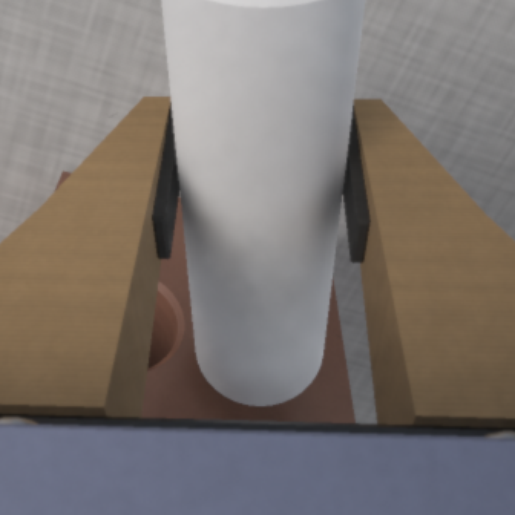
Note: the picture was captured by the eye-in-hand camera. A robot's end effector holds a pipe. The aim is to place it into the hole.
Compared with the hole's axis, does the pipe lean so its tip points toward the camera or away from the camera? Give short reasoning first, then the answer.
If it were straight, the pipe would be seen about 44° from end-on
It's seen about 31° from end-on
Its back end leans 44 - 31 = 13° toward the camera, so its tip points away from the camera
Answer: Away
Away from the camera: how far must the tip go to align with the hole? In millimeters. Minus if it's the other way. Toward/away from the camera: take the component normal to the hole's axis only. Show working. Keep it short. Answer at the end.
Tip at (259, 343), hole at (118, 316)
Gap along the axis ≈ 6.1 mm
Pushed straight in, it lands at (249, 366)
Its miss has a component of 3.1 px toward the camera
Scale that way ≈ 4.51 px/mm
Offset = 3.1 / 4.51 = 0.7 mm
Answer: +0.7
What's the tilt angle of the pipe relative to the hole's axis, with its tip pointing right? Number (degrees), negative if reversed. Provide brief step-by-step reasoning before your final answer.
Tip at (259, 343)
50 mm back along its center line: (261, 124)
If it were straight, that would be at (360, 97)
The difference has a component of 90.2 px left
At about 7.64 px/mm, that's 90.2 / 7.64 = 11.8 mm
Its back end leans asin(11.8 / 50) = 14° that way, so its tip points right
Answer: +14
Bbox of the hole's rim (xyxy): [54, 270, 179, 369]
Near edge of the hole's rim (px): (95, 365)
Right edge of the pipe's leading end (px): (322, 356)
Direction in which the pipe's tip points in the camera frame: [0.01, 0.78, 0.62]
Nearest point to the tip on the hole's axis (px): (124, 292)
